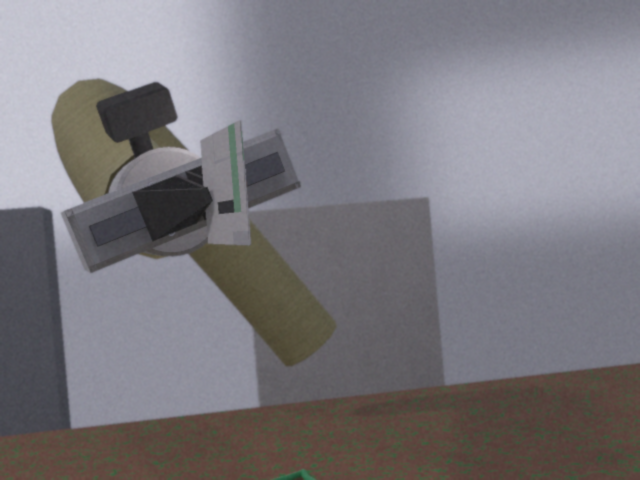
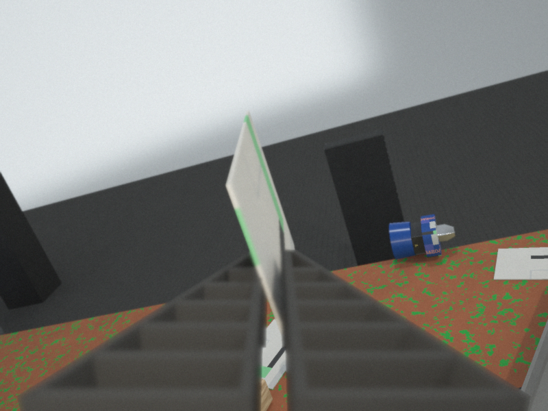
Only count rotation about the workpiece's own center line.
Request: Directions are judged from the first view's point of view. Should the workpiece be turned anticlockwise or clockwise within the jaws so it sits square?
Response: anticlockwise

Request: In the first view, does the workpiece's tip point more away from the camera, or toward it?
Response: toward
